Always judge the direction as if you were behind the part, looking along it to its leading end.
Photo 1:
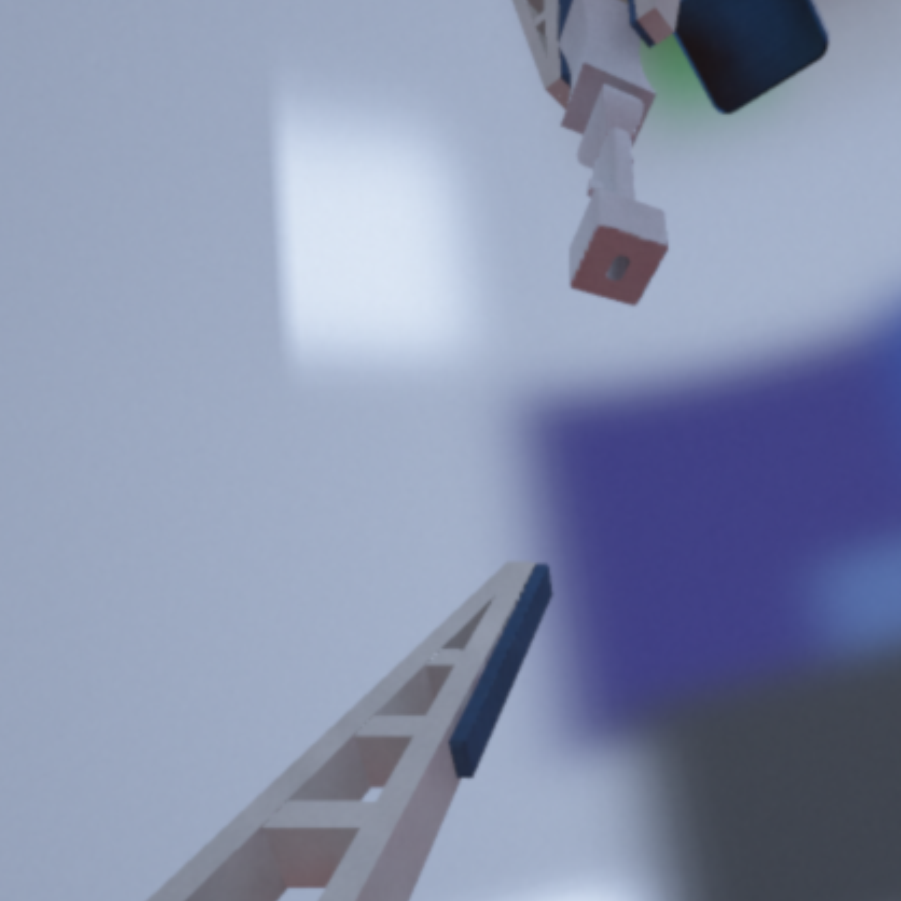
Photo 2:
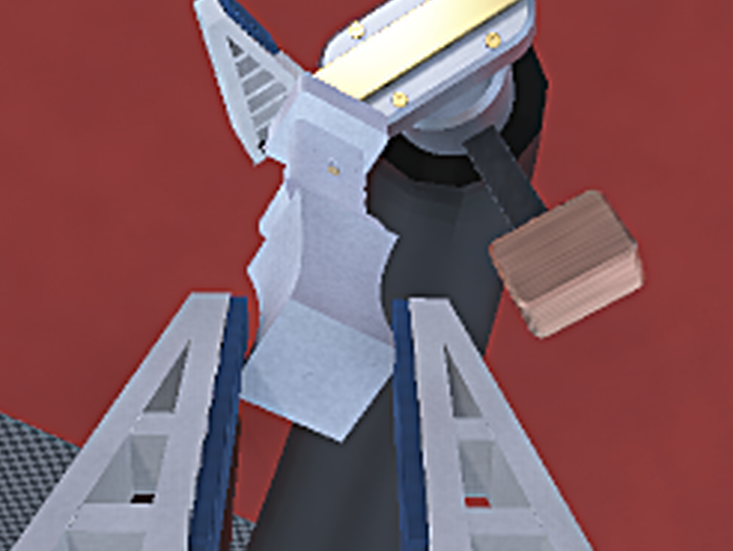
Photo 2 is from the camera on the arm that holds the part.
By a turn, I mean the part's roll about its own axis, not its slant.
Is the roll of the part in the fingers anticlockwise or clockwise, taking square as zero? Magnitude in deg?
Clockwise, 28°
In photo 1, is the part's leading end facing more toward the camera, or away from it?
Toward
